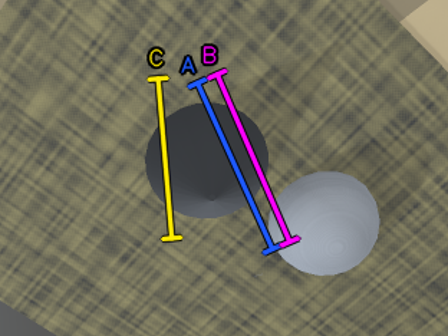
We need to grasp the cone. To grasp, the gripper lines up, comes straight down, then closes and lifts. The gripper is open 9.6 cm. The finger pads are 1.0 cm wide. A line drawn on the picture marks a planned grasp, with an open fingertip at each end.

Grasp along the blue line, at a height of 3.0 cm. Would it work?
No
